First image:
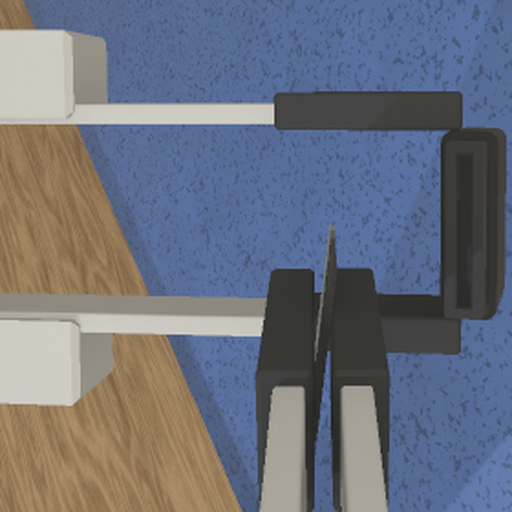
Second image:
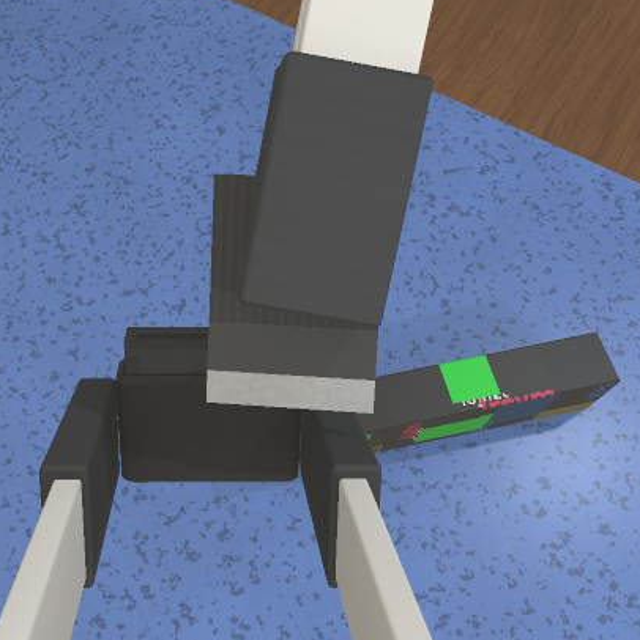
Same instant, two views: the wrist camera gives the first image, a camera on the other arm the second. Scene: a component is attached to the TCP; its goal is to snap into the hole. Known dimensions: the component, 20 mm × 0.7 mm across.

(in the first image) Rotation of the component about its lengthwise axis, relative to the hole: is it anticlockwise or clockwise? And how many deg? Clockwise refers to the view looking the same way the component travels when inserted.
7.1° clockwise

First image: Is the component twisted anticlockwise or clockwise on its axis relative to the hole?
Clockwise

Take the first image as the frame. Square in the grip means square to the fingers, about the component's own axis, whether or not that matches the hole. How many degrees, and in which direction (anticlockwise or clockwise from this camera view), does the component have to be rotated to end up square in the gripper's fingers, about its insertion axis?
7.0°, anticlockwise

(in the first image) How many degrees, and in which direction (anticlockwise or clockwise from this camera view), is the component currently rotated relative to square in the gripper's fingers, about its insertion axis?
7.0°, clockwise

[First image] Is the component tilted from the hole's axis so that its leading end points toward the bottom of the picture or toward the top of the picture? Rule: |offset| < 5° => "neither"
neither

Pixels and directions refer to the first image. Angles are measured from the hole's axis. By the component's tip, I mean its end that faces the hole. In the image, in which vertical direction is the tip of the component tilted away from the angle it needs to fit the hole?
Up

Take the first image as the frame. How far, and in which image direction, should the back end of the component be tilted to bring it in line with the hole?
16.0° to the left

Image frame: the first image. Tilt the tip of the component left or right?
Right

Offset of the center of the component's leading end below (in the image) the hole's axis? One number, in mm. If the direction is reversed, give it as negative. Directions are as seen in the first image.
10

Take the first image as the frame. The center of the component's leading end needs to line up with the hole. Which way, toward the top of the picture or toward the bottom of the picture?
Up

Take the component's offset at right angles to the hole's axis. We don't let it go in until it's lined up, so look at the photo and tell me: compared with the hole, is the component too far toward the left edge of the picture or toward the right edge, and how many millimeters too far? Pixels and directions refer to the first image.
Toward the left edge, 20 mm

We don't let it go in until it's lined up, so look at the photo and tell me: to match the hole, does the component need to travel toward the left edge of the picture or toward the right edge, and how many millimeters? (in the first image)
Toward the right edge, 20 mm
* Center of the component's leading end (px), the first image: (324, 293)
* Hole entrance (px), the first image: (463, 231)
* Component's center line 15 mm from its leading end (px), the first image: (324, 323)
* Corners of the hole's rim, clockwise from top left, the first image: (457, 155), (471, 155), (470, 307), (456, 307)
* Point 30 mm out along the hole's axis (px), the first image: (430, 272)
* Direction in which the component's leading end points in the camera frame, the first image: [-0.03, -0.11, 0.99]
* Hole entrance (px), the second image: (209, 334)
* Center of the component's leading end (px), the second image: (288, 406)
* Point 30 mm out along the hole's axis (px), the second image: (207, 129)
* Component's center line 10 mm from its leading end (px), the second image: (292, 325)
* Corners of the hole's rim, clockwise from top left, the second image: (137, 332), (281, 331), (282, 337), (136, 338)
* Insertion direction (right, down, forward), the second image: [0.01, 0.92, 0.40]
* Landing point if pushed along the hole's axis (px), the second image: (288, 409)
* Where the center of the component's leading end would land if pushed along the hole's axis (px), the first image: (324, 292)

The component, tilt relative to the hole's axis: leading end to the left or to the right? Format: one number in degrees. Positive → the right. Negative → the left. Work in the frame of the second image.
-1.3

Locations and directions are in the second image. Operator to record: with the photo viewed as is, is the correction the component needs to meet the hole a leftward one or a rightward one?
Leftward
